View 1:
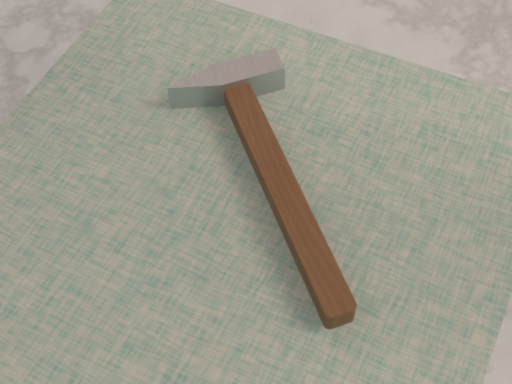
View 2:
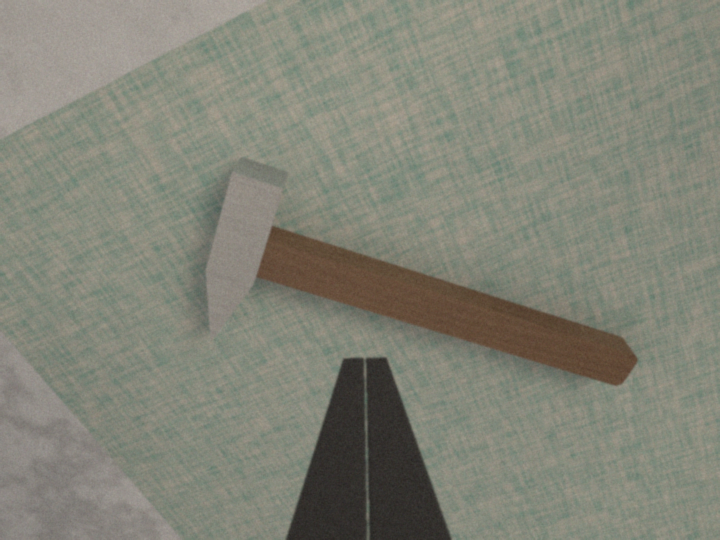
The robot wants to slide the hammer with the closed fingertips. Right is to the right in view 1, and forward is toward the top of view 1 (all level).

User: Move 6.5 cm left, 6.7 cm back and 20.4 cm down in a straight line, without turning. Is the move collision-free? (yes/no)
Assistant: no
